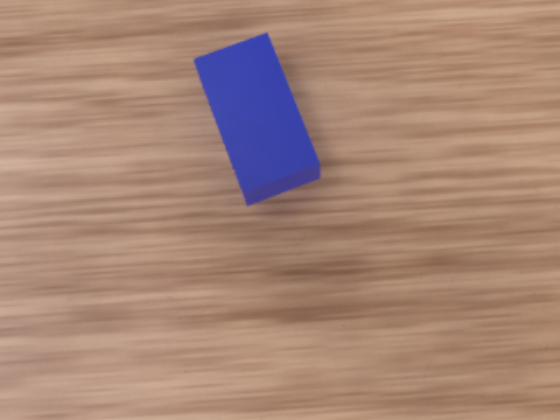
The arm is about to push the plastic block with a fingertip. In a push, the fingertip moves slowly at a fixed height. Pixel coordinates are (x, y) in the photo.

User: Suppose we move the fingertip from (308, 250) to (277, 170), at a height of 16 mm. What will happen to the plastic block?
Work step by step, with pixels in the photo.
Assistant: In the photo, it goes mostly up.
The center of mass is at (257, 119).
The push's line passes through the center of mass.
Pushing up, through the center of mass, slides it with almost no turn.
Answer: It slides along with almost no turn.
